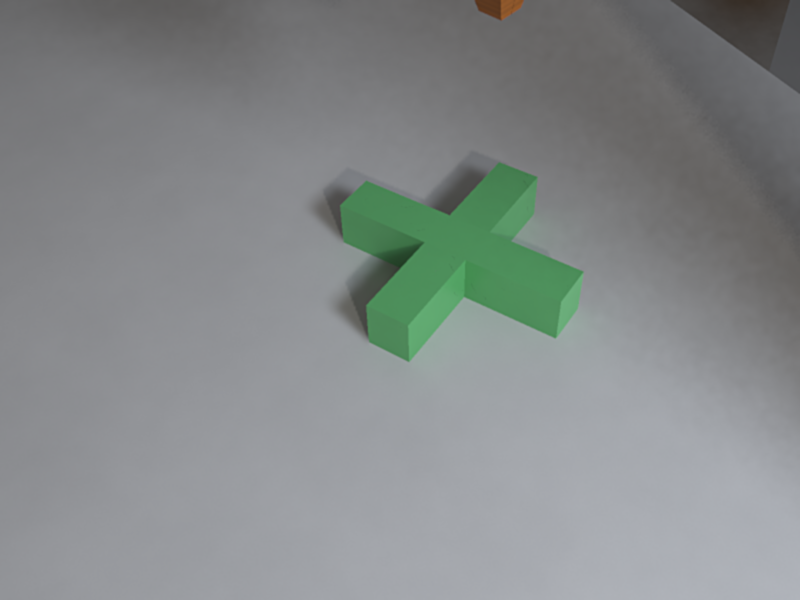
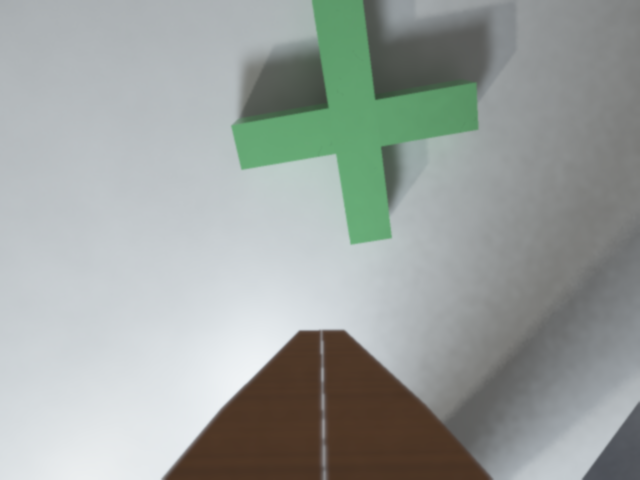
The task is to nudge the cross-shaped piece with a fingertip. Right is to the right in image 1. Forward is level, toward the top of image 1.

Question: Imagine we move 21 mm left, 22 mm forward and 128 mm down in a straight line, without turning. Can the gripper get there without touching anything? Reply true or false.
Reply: true
